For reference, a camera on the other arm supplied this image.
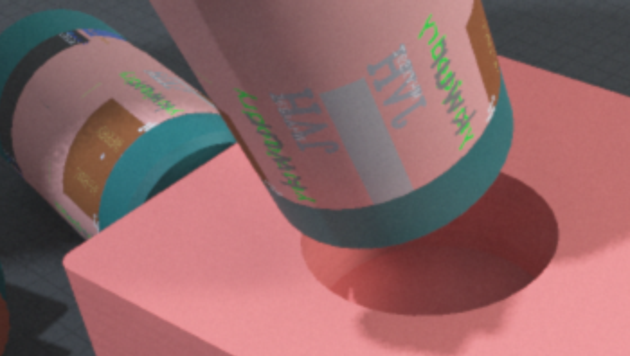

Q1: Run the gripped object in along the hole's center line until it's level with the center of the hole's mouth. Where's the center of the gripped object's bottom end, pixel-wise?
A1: (398, 227)
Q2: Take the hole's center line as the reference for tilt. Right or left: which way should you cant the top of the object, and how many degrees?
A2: Right, 14 degrees
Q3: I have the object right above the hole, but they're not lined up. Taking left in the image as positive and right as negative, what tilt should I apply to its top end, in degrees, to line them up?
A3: -14°
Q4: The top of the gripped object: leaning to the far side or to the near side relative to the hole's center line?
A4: Near side
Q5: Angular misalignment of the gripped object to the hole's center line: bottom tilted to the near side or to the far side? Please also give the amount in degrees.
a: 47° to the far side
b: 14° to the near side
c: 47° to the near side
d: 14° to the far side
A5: d
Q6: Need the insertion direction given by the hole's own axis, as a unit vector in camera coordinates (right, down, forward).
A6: [0.03, 0.69, 0.72]
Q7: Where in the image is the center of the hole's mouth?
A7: (429, 232)
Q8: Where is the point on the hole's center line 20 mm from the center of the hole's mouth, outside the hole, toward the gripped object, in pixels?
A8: (425, 147)
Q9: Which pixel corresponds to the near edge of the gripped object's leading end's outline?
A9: (404, 241)
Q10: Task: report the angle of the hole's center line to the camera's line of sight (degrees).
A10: 54
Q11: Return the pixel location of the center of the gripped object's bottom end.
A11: (392, 152)
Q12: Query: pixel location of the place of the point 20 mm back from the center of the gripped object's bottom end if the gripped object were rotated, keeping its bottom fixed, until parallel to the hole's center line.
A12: (385, 57)
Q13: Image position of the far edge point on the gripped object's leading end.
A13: (381, 73)
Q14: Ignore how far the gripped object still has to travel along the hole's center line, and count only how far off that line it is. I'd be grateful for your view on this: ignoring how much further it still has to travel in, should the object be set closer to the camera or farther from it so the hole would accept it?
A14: closer
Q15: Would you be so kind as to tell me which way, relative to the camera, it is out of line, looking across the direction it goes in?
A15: Away from the camera
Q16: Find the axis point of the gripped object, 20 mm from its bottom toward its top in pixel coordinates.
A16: (359, 78)
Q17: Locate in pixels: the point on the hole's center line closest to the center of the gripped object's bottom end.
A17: (425, 157)
